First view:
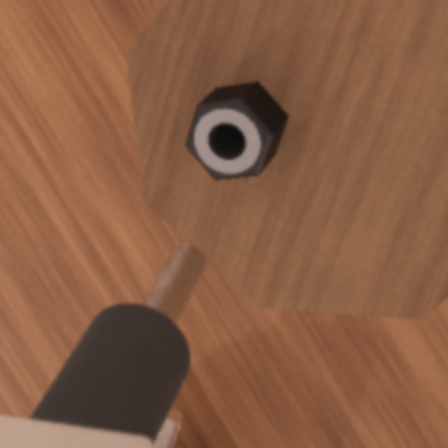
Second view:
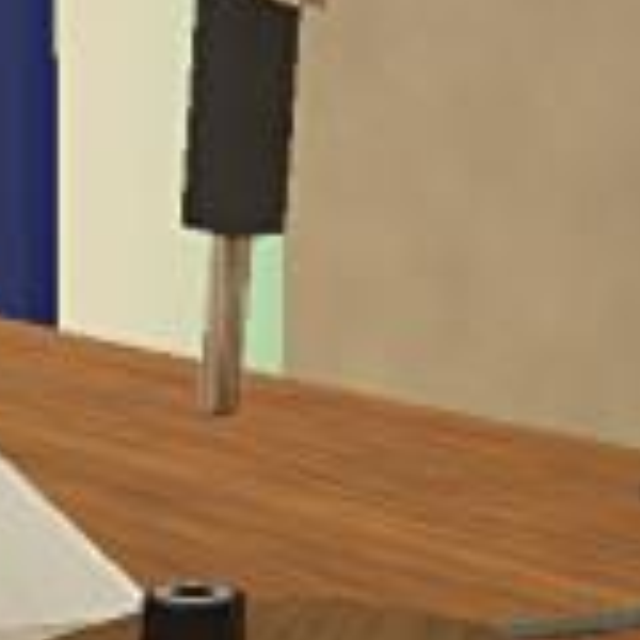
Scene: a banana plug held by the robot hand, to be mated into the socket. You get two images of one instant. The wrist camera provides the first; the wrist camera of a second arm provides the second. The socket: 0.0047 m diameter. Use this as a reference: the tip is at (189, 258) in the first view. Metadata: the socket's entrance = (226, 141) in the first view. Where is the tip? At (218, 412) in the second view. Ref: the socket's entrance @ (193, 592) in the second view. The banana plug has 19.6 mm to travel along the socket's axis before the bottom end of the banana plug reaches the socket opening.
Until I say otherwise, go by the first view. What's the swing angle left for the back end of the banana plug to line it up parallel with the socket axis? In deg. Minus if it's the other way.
4
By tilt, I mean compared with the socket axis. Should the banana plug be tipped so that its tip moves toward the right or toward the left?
Its tip should move toward the right.
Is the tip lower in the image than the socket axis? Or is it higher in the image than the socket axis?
Lower
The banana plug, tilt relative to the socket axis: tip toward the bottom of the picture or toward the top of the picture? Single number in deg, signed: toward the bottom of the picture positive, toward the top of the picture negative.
-3
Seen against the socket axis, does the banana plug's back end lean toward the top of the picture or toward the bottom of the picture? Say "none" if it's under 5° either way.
none
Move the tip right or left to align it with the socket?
Left
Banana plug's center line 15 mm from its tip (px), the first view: (147, 333)
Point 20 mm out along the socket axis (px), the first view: (168, 204)
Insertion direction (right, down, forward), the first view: [0.44, -0.35, 0.83]
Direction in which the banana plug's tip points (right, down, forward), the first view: [0.37, -0.41, 0.83]
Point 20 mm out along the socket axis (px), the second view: (194, 398)
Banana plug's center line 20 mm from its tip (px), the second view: (234, 207)
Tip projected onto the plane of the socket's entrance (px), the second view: (216, 608)
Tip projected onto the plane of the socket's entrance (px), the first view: (244, 191)
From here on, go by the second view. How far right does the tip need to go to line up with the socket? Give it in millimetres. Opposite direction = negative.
-2.4
